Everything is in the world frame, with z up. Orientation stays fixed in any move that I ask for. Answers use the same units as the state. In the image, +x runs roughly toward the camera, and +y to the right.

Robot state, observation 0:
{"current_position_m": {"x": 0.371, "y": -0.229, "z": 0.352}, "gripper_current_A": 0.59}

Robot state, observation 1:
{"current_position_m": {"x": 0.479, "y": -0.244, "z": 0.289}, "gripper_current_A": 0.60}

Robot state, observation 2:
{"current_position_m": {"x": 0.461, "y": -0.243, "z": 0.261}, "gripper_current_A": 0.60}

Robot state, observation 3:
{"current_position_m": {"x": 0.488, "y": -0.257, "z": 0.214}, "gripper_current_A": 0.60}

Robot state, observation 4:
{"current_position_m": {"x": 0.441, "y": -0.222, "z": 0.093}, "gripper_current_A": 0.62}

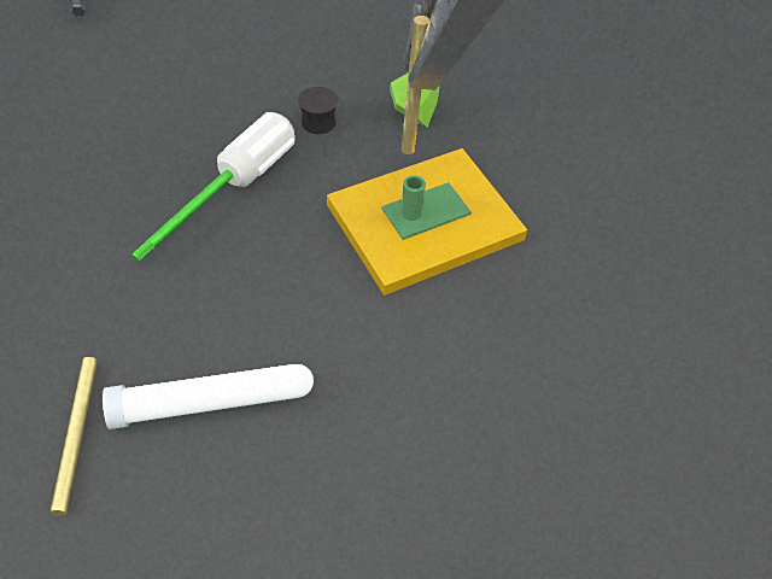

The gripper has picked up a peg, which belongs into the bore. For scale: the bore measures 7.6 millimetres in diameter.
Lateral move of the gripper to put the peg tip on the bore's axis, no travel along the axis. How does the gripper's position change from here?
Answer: {"x": 0.001, "y": 0.005, "z": 0.000}

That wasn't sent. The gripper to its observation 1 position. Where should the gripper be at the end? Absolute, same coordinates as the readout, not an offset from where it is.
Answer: {"x": 0.479, "y": -0.244, "z": 0.289}

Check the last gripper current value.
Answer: 0.62 A
